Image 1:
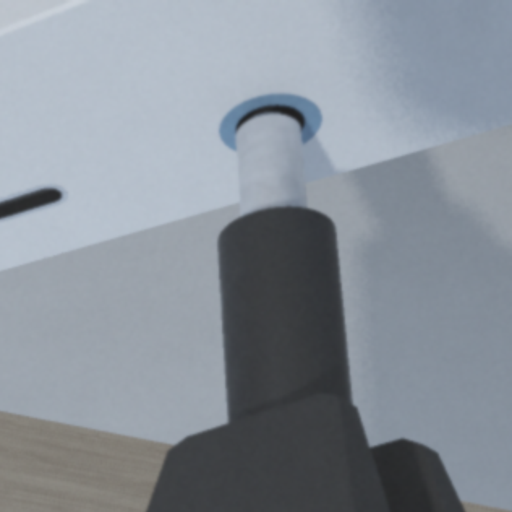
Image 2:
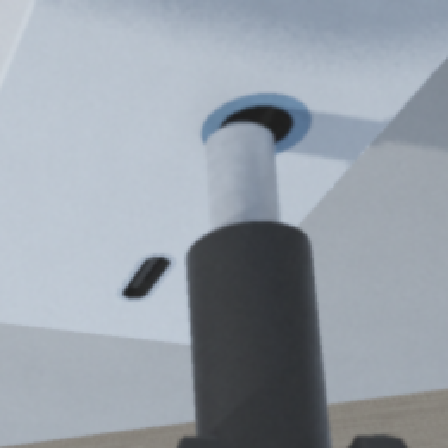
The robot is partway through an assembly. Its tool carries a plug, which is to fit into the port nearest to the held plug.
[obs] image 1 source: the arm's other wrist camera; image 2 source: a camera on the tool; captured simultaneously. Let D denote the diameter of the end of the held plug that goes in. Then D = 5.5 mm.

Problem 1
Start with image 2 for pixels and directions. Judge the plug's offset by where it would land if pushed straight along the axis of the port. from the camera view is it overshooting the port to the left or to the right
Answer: to the left
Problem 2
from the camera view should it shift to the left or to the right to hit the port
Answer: to the right
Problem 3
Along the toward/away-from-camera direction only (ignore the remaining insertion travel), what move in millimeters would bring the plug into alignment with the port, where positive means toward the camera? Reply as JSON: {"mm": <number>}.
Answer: {"mm": -1}
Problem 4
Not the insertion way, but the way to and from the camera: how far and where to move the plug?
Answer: 1 mm farther from the camera
